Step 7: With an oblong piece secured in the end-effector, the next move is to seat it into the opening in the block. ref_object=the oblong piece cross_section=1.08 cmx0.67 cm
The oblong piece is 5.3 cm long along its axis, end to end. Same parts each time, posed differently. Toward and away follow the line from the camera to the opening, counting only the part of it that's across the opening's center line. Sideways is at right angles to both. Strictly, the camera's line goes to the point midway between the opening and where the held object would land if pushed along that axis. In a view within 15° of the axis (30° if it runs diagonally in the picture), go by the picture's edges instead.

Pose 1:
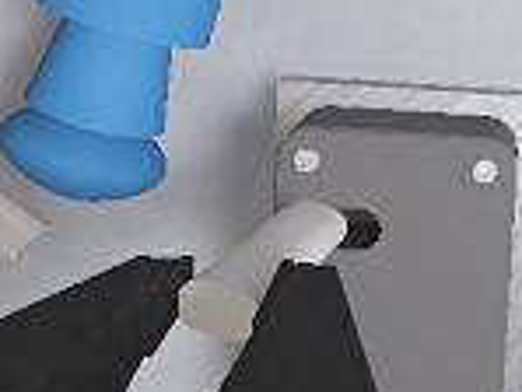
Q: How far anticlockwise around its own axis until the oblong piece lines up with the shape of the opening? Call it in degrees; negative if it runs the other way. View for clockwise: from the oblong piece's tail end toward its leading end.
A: 14
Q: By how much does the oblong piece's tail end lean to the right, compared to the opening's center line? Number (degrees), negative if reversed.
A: -5
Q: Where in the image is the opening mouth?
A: (347, 228)
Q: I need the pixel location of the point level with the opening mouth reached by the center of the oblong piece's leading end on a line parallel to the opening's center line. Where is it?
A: (315, 221)
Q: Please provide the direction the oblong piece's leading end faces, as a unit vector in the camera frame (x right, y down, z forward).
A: [0.02, -0.18, 0.98]

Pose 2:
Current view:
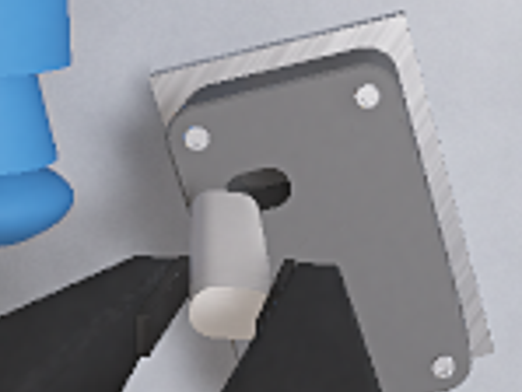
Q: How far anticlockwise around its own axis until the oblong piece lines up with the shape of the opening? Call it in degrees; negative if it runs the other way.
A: 24
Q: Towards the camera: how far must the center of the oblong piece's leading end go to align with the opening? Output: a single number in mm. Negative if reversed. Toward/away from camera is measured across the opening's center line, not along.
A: 2.9
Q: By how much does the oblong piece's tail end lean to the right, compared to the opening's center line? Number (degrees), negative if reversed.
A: 7
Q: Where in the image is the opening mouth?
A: (257, 191)
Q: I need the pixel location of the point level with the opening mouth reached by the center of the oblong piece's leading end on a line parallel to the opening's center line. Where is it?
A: (231, 197)
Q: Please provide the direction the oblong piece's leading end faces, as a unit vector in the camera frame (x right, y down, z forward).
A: [-0.29, -0.23, 0.93]

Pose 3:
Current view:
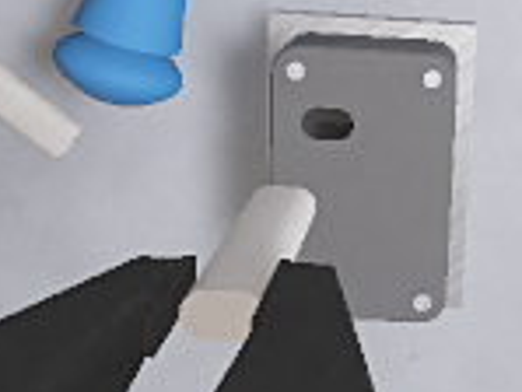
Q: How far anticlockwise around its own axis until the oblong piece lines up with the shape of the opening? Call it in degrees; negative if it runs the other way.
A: 0
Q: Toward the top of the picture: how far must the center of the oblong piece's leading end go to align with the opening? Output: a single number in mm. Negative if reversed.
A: 0.0
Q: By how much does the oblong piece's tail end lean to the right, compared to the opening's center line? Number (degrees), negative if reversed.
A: 0
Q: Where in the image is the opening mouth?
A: (327, 124)
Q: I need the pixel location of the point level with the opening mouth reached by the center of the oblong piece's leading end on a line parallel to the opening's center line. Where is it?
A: (327, 124)
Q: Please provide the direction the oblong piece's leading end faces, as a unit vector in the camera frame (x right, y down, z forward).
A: [-0.09, -0.25, 0.96]

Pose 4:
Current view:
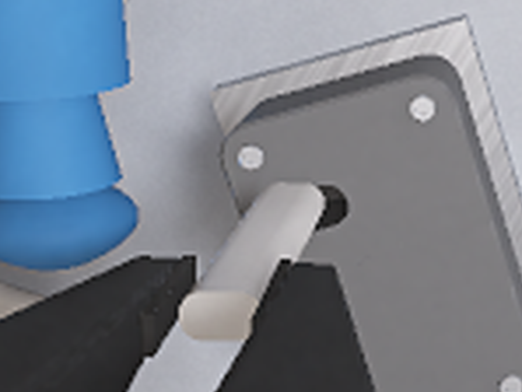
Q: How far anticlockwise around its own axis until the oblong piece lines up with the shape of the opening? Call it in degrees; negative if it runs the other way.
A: 17
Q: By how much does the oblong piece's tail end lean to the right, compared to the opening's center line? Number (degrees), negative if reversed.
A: 0
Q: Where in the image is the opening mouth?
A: (314, 209)
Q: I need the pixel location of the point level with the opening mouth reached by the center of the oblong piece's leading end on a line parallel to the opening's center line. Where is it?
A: (291, 202)
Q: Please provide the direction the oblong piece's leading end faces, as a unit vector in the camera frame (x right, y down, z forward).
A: [-0.06, -0.26, 0.96]

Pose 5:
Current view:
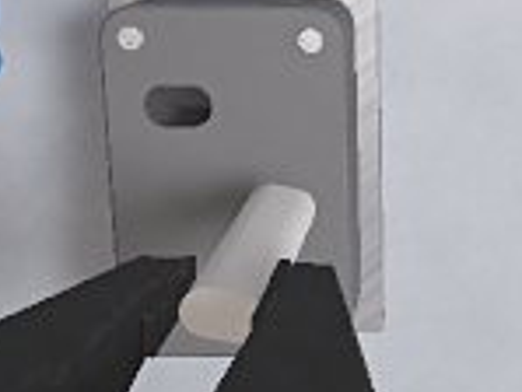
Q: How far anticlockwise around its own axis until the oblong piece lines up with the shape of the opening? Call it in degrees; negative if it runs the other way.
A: 13
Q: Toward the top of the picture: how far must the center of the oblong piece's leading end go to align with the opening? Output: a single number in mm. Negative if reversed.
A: 15.5
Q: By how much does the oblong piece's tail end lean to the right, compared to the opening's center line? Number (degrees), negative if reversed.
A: 0
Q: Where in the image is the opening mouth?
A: (178, 106)
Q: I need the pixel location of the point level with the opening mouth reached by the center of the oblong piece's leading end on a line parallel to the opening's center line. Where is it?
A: (290, 192)
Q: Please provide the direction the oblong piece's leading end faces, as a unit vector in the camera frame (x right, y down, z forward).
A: [-0.09, -0.25, 0.96]

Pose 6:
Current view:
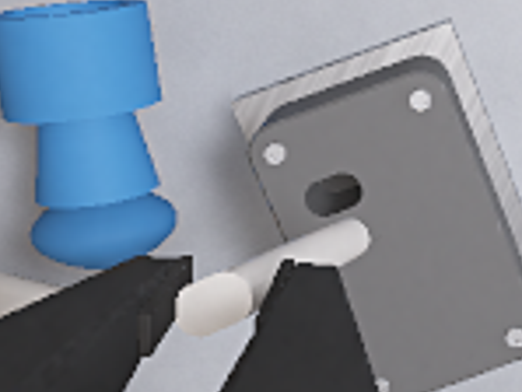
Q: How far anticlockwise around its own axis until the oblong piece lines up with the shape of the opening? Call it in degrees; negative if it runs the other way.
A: -4
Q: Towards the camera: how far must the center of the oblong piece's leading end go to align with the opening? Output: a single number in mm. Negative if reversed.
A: -1.9
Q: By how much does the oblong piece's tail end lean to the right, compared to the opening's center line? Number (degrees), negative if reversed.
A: -14
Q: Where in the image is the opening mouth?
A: (333, 195)
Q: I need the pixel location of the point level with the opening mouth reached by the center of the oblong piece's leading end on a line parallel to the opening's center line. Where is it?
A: (355, 192)
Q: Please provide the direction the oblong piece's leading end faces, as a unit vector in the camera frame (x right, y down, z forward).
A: [0.10, -0.10, 0.99]

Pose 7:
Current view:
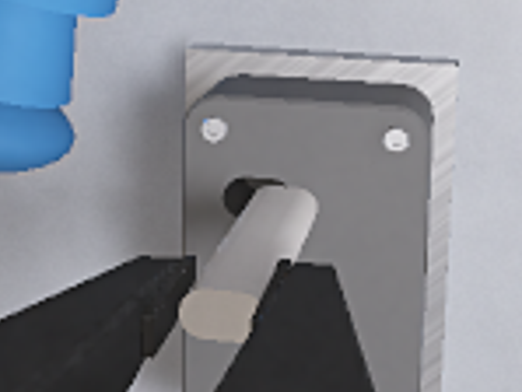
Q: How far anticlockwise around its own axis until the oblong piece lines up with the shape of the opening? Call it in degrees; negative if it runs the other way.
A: 4
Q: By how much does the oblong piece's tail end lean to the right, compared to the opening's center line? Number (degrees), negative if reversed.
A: 0
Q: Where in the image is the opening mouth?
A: (257, 199)
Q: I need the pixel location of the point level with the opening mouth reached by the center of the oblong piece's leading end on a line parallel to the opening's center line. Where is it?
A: (284, 205)
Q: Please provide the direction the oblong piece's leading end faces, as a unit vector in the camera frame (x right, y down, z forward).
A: [-0.09, -0.25, 0.96]

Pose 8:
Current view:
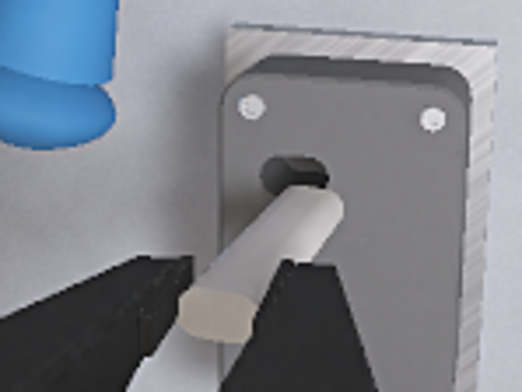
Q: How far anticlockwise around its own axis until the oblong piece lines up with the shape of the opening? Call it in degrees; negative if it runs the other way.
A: 6
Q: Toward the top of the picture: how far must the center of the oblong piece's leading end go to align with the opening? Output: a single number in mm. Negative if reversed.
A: 5.0
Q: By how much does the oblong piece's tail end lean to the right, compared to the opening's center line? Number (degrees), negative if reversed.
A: -3
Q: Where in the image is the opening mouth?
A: (294, 177)
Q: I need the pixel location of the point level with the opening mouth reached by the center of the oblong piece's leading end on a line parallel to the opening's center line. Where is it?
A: (312, 205)
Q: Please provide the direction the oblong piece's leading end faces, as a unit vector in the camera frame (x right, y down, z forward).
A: [0.01, -0.25, 0.97]
